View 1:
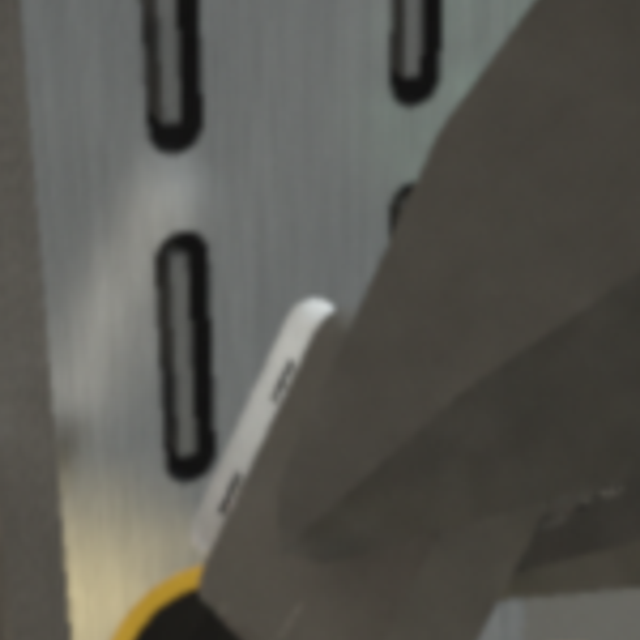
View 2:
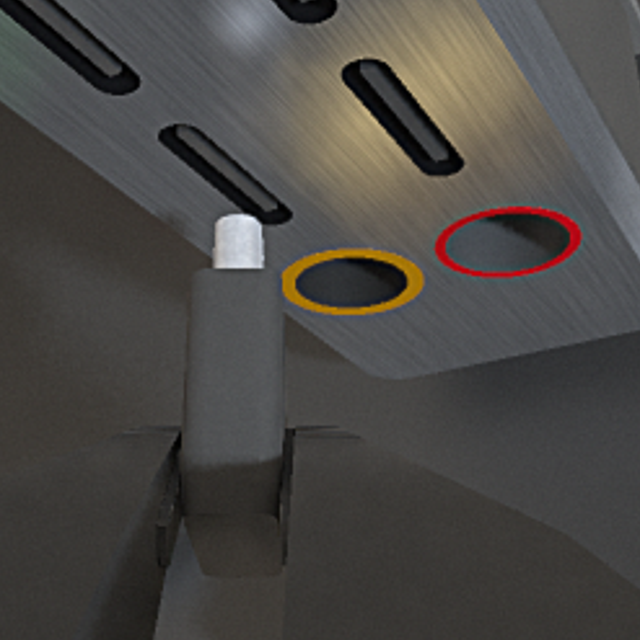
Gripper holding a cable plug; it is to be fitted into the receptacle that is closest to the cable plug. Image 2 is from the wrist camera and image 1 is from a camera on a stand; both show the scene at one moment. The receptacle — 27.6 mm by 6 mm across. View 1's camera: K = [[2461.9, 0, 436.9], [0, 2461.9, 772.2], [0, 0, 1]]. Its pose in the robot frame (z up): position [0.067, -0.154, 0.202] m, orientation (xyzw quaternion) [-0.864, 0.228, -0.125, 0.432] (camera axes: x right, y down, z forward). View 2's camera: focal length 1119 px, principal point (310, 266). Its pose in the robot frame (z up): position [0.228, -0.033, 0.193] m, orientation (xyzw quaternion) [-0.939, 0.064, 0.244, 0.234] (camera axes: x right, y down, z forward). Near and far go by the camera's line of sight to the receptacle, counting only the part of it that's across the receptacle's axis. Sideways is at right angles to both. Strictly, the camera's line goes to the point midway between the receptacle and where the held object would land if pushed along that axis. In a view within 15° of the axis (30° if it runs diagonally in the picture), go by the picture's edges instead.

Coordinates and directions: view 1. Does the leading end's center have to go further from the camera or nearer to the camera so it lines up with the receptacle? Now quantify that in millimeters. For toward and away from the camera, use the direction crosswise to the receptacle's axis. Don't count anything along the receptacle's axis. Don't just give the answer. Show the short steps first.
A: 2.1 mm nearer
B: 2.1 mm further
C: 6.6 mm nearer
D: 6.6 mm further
View 1: leading end at (261, 427), receptacle at (186, 360)
View 2: leading end at (243, 267), receptacle at (229, 178)
Let g be the gap along the axis, d the offset away from view 1's camera, and s the offset downward in view 1
s ≈ -0.3 mm
In view 1 it looks 9.4 mm out along the axis: 0.58 g + 0.81 d = 9.4
In view 2 it looks 11.3 mm out along the axis: 0.84 g + 0.16 d + 0.51 s = 11.3
Solving: g = 13.2 mm, d = 2.1 mm
Answer: A
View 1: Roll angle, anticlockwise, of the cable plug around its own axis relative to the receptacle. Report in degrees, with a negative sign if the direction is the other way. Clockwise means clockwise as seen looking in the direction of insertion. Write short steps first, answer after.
Across its leading end, its midline runs from (204, 548) to (320, 301)
Matched to the receptacle, that would run from (264, 546) to (257, 299)
So it's rolled about 29° clockwise
Answer: -29
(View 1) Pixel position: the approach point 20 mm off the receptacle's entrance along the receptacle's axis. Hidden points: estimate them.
(278, 448)
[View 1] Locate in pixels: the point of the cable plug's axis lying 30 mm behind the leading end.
(417, 573)
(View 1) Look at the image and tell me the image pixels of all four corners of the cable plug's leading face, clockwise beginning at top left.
(297, 294), (342, 309), (226, 553), (181, 542)
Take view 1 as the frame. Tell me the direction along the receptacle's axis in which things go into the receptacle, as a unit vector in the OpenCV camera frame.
[-0.50, -0.52, 0.69]
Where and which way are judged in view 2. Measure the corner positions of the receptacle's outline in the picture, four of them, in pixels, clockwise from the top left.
(149, 133), (189, 119), (299, 218), (263, 228)
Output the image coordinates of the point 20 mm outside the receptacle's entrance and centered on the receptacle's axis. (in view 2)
(224, 314)
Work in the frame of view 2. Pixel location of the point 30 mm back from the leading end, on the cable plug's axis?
(237, 498)
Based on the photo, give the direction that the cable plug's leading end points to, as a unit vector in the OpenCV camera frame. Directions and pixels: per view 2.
[-0.01, -0.88, 0.47]
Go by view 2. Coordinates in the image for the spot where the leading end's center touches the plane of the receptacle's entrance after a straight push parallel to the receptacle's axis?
(245, 180)
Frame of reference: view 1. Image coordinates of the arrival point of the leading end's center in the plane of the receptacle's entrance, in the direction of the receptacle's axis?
(201, 370)
